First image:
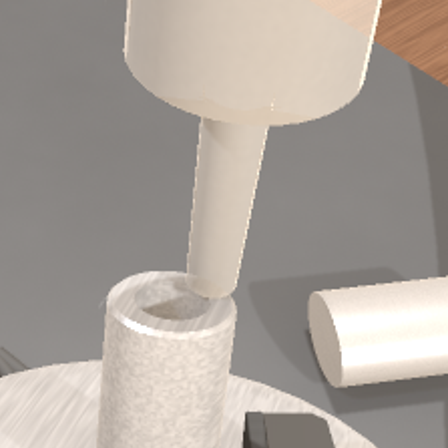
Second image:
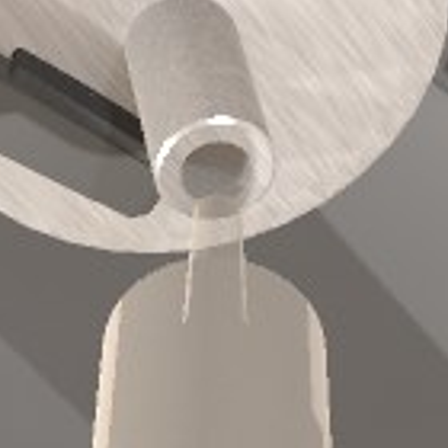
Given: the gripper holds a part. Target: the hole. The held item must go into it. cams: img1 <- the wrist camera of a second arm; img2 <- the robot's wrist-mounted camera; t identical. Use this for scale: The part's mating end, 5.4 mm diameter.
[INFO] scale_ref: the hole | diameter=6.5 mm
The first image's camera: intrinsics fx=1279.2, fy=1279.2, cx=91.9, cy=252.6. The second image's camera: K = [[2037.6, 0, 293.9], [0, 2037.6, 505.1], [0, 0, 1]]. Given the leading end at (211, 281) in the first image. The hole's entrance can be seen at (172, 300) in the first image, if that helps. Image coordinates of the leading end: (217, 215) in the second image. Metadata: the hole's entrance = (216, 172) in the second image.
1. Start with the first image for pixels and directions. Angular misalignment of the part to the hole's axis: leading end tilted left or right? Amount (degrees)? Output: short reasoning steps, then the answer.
Leading end at (211, 281)
20 mm back along its center line: (240, 84)
If it were straight, that would be at (237, 59)
The difference has a component of 4.9 px right
At about 13.06 px/mm, that's 4.9 / 13.06 = 0.4 mm
Its tail end leans asin(0.4 / 20) = 1° that way, so its leading end points left
Answer: Left, 1°
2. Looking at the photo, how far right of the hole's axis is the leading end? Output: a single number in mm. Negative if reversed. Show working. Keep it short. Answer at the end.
Leading end at (211, 281), hole at (172, 300)
Gap along the axis ≈ 0.6 mm
Pushed straight in, it lands at (210, 286)
Its miss has a component of 36.5 px right
Scale that way ≈ 11.8 px/mm
Offset = 36.5 / 11.8 = 3.1 mm
Answer: 3.1
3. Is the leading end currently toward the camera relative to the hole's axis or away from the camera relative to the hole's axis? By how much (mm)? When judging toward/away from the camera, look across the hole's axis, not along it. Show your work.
The first image: leading end at (211, 281), hole at (172, 300)
The second image: leading end at (217, 215), hole at (216, 172)
Let g be the gap along the axis, d the offset away from the first image's camera, and s the offset to the right in the first image
s ≈ 3.1 mm
In the first image it looks 2.0 mm out along the axis: 0.87 g + 0.5 d - 0.01 s = 2.0
In the second image it looks -0.9 mm across the axis (right is positive): 0.56 d - 0.83 s = -0.9
Solving: g = 0.6 mm, d = 3.0 mm
Answer: Away, 3.0 mm
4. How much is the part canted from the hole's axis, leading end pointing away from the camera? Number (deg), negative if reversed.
13
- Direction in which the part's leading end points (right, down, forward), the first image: [-0.05, 0.76, 0.65]
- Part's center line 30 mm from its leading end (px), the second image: (213, 405)
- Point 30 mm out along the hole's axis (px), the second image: (277, 397)
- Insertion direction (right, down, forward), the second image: [-0.19, -0.70, 0.69]
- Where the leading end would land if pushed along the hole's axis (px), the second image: (216, 211)
